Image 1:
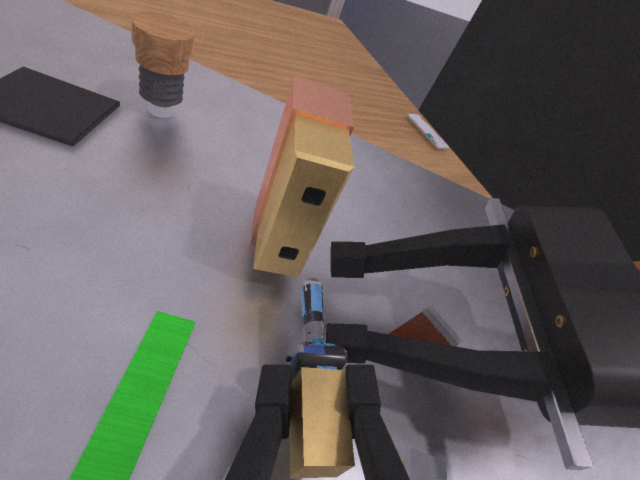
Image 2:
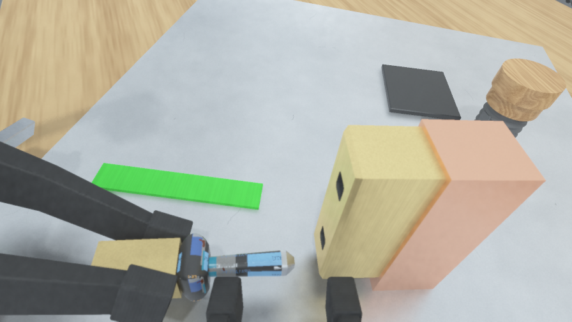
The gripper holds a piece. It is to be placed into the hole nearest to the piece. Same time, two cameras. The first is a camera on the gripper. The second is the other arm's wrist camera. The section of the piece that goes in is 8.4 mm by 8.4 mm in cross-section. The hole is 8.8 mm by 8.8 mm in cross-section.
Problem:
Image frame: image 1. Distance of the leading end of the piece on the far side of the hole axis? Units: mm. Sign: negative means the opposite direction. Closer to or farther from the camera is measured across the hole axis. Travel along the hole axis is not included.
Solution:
3.0
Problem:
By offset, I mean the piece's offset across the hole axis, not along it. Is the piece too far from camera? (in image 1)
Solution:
Yes
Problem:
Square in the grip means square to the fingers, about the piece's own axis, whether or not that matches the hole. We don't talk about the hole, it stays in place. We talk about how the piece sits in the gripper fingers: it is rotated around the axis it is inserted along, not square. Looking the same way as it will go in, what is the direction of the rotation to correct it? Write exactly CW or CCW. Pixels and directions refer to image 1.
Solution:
CCW
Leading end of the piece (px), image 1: (311, 280)
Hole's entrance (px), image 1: (288, 253)
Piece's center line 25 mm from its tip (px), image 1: (313, 329)
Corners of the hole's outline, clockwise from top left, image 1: (282, 245), (300, 249), (294, 260), (277, 257)
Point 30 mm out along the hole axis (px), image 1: (286, 306)
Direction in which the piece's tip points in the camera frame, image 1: [-0.06, -0.74, 0.67]
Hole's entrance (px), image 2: (322, 238)
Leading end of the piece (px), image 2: (294, 262)
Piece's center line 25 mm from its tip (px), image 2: (233, 265)
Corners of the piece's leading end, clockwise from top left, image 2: (293, 256), (295, 264), (294, 268), (293, 260)
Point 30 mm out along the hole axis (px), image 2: (254, 239)
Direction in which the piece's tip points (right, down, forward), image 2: [0.99, -0.01, 0.13]
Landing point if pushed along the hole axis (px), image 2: (326, 261)
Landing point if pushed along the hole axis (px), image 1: (311, 257)
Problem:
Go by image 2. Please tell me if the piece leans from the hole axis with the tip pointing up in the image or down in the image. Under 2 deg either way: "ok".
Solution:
ok
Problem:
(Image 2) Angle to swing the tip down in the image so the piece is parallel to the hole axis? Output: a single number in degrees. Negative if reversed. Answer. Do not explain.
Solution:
1
